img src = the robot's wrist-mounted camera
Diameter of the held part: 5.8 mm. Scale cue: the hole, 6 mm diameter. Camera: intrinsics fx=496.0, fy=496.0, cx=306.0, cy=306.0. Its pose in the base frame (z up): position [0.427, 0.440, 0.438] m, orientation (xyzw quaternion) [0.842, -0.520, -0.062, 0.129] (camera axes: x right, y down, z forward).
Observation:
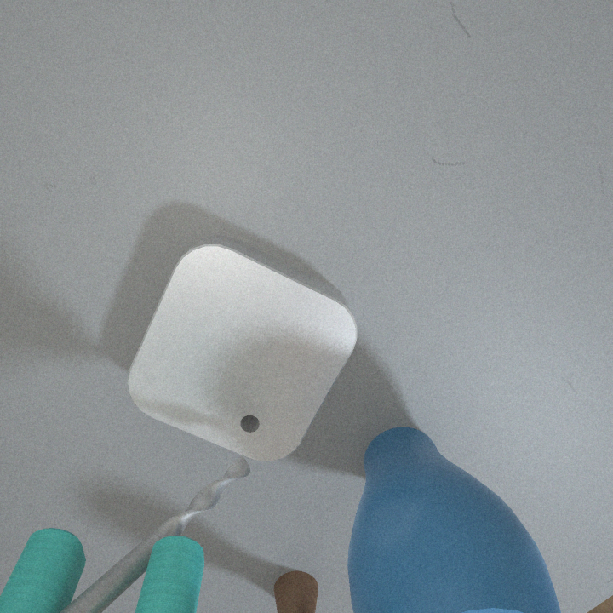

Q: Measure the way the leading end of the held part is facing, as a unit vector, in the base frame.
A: [0.32, -0.46, -0.83]

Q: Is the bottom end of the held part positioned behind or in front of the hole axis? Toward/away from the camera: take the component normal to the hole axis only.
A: behind

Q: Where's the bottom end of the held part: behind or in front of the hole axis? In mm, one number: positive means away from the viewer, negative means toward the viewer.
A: +6.6

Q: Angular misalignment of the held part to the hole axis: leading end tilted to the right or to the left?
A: right

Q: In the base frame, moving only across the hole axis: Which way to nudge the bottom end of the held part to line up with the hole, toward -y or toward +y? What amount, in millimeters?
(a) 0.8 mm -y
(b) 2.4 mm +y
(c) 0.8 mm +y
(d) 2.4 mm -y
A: b

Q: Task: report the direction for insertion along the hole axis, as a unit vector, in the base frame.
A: [0.00, 0.00, -1.00]

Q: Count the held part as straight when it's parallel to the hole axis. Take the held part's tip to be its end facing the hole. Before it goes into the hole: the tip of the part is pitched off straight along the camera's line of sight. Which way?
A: Toward the lens

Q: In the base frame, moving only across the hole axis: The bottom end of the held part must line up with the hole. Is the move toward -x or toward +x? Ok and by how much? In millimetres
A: 6.2 mm +x
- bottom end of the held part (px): [245, 464]
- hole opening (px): [249, 423]
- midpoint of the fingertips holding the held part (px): [119, 551]
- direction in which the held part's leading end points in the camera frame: [0.53, -0.31, 0.79]
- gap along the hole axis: 11.8 mm
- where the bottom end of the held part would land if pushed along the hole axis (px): [248, 442]
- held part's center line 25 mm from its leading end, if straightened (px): [236, 524]
